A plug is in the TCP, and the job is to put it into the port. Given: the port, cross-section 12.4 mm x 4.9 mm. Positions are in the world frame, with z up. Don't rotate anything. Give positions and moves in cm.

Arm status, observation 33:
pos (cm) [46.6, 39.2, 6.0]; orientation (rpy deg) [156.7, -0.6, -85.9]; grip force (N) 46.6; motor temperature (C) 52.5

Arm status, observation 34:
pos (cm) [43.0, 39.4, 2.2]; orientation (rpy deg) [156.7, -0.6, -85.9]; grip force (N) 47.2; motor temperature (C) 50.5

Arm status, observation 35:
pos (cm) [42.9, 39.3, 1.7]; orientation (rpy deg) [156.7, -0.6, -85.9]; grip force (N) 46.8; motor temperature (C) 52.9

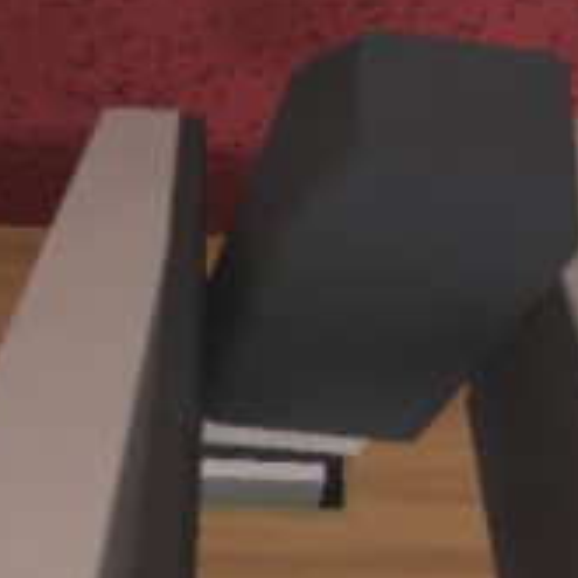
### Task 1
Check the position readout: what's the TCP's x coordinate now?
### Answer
42.9 cm
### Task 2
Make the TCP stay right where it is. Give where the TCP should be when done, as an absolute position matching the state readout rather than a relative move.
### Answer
[42.9, 39.3, 1.7]
